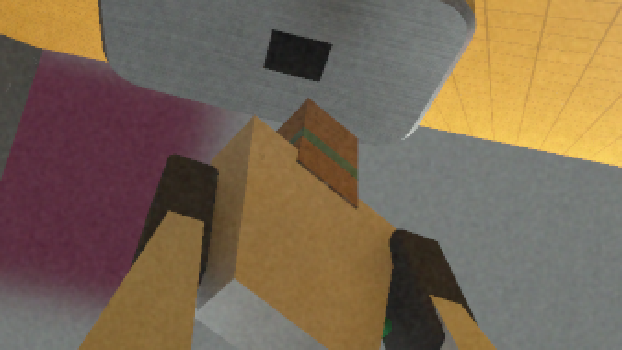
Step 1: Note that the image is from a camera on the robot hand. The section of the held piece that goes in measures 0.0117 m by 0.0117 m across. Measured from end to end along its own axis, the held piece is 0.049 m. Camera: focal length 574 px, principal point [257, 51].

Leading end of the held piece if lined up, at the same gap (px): [284, 111]
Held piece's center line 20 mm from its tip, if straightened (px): [295, 230]
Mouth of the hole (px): [296, 56]
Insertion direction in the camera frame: [0.21, -0.72, 0.66]
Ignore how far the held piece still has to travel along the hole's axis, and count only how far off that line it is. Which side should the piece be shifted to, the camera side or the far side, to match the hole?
The camera side, 4.4 mm.
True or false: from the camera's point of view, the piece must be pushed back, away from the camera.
False
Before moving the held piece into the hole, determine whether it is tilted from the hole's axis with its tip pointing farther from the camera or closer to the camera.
Farther
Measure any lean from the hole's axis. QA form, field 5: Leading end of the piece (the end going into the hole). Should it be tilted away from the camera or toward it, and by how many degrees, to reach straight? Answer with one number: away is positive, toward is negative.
-26°
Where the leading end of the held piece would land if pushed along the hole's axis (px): [322, 76]
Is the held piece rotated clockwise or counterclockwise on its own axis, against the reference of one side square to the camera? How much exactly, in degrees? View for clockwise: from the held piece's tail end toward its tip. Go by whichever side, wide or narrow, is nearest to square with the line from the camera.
34° clockwise
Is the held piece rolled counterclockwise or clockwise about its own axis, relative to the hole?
Clockwise
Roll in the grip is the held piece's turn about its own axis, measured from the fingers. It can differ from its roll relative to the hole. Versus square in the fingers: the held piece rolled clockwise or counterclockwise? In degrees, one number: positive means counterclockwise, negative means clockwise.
-18
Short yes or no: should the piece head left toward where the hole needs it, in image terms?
Yes
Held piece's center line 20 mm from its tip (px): [304, 194]
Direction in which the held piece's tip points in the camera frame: [0.16, -0.36, 0.92]
